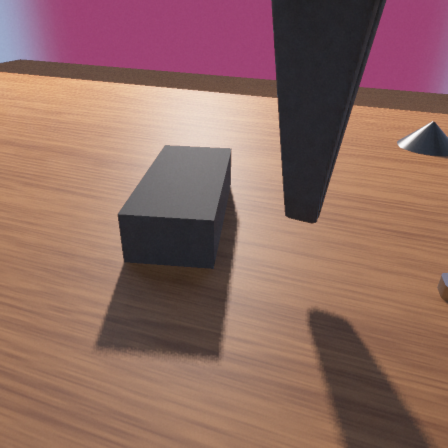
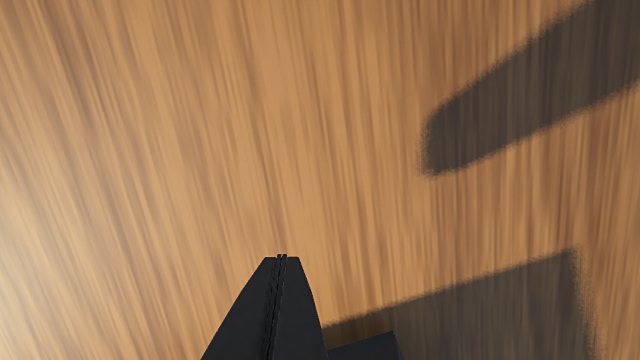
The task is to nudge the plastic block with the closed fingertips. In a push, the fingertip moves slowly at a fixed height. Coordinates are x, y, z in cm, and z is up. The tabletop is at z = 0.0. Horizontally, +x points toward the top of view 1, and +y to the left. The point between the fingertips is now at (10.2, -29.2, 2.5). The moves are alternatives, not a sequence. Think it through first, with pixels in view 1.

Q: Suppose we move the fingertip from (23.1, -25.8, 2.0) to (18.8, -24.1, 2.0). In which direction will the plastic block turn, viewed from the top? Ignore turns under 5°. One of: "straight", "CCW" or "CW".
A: Center of mass: (185, 197)
Path: (234, 146) to (212, 166)
Looking along the push, its line passes 0.1 cm right of the center of mass.
That leaves almost no lever to turn it.
Answer: straight

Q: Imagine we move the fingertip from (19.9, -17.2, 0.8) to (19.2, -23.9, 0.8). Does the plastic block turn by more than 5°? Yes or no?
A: Center of mass: (185, 197)
Path: (123, 173) to (210, 178)
Looking along the push, its line passes 4.8 cm left of the center of mass.
Pushing on the left turns it clockwise.
Answer: Yes

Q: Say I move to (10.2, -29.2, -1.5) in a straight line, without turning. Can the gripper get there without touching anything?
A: Path of the gripper's tip: (301, 218) to (294, 276)
Height above the table: 2.5 cm to -1.5 cm
After 2.5 cm, a finger hits the table at (310, 259).
Answer: No
